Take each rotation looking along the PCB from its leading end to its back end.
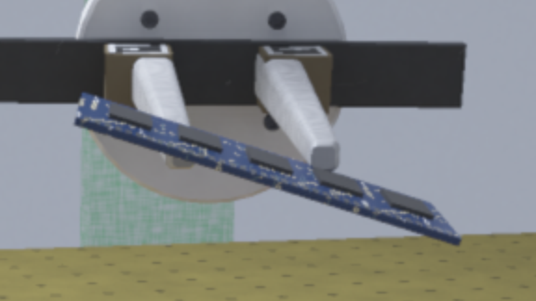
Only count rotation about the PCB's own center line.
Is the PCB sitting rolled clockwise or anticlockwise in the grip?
clockwise
